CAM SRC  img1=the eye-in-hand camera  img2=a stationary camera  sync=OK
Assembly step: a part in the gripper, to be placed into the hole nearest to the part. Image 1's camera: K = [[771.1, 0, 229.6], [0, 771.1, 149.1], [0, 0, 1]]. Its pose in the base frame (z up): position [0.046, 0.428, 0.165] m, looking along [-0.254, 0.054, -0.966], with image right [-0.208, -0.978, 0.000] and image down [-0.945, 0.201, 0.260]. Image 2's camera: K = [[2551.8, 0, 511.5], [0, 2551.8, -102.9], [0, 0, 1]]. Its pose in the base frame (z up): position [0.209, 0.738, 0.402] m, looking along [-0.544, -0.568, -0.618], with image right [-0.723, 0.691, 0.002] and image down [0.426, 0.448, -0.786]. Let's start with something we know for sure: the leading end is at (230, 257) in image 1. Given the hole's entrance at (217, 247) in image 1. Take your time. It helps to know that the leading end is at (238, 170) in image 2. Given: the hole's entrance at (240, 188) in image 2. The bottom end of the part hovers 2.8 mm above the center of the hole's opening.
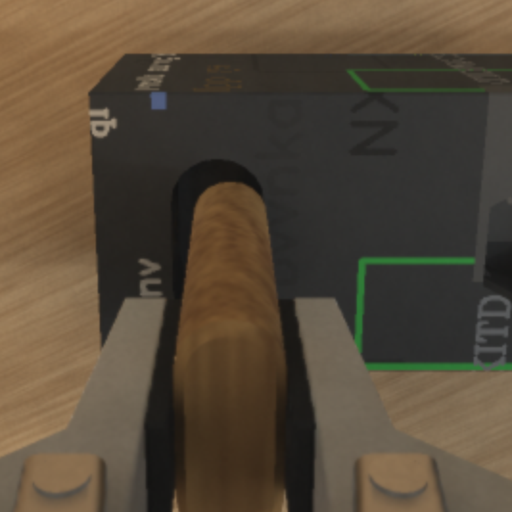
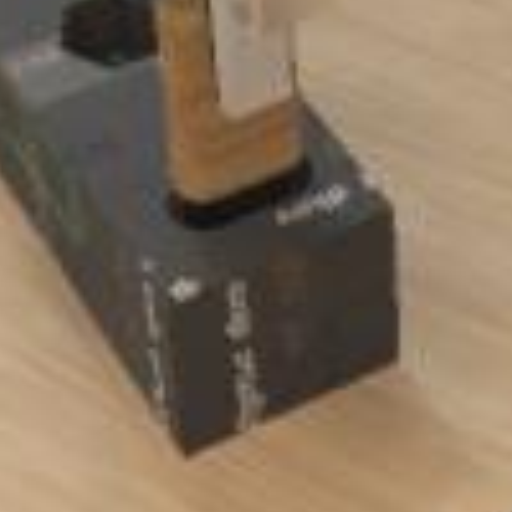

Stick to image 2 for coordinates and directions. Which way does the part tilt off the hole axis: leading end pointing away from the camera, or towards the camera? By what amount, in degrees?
0°
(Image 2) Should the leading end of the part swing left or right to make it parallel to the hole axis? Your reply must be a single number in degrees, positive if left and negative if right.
0
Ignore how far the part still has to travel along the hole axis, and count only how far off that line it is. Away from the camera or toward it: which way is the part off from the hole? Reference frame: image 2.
away
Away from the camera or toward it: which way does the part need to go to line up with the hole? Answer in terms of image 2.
toward
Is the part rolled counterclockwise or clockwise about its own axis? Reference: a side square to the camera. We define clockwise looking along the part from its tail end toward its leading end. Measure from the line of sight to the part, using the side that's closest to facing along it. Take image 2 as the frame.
Counterclockwise
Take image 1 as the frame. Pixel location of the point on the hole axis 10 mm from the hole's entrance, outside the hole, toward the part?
(216, 271)
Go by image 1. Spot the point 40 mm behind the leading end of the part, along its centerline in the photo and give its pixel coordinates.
(230, 397)
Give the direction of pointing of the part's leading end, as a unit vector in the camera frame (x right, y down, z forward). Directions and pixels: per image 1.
[0.00, -0.26, 0.97]
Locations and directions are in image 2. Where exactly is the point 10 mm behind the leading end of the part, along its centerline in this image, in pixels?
(235, 133)
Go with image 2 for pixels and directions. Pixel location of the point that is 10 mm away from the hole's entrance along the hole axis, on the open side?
(237, 151)
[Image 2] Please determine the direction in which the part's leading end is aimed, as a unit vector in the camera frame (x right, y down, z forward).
[0.00, 0.79, 0.62]
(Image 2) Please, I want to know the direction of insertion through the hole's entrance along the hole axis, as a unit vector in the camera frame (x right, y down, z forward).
[0.00, 0.79, 0.62]
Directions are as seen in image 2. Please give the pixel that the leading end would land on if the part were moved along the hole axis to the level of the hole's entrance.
(239, 180)
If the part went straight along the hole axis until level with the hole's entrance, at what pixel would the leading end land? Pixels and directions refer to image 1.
(230, 251)
